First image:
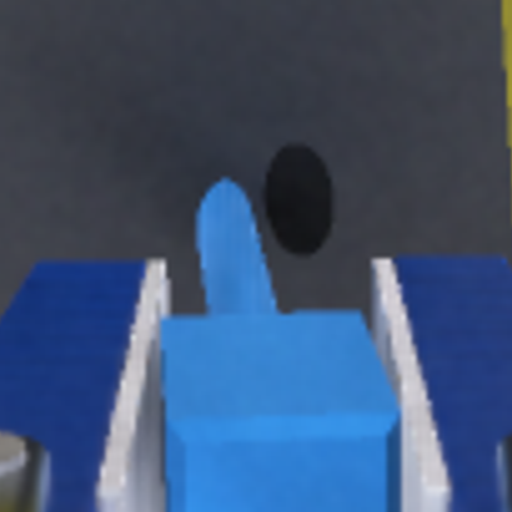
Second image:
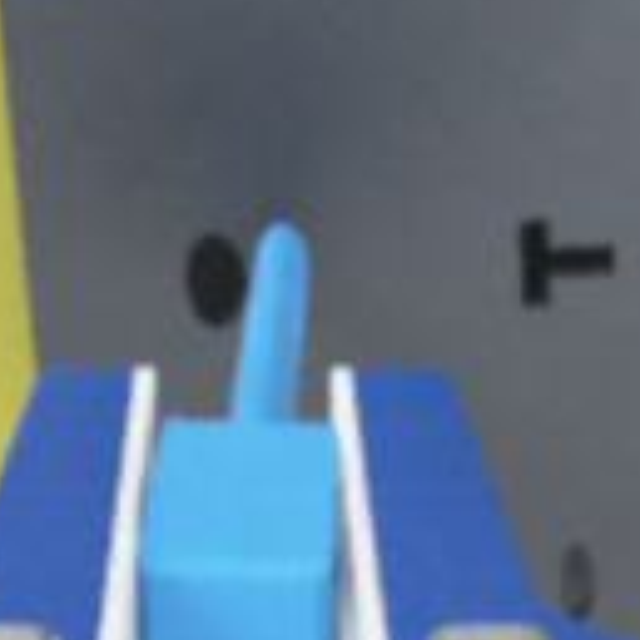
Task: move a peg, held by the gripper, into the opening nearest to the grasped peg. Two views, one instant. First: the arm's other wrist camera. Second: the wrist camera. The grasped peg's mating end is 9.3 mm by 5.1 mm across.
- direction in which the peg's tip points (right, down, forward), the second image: [0.07, -0.25, 0.97]
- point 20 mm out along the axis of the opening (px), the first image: (312, 257)
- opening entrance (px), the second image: (215, 281)
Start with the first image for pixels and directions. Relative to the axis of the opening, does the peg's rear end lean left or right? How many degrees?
2.1° right
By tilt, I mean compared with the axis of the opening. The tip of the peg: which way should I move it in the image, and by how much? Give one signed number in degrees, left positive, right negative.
-2.1°
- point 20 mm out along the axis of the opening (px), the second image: (205, 362)
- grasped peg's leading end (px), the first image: (225, 230)
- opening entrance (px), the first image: (299, 200)
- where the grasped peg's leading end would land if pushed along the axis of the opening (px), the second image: (282, 261)
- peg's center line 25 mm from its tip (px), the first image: (241, 308)
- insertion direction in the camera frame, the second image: [0.03, -0.24, 0.97]
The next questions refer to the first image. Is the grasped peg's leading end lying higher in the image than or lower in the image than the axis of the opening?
lower
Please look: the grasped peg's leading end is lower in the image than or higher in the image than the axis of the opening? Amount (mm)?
2.4 mm lower
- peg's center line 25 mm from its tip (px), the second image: (268, 370)
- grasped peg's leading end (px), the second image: (282, 266)
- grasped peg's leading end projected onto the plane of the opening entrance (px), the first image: (225, 226)
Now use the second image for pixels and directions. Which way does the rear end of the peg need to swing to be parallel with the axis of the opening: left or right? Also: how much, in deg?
2.1° right
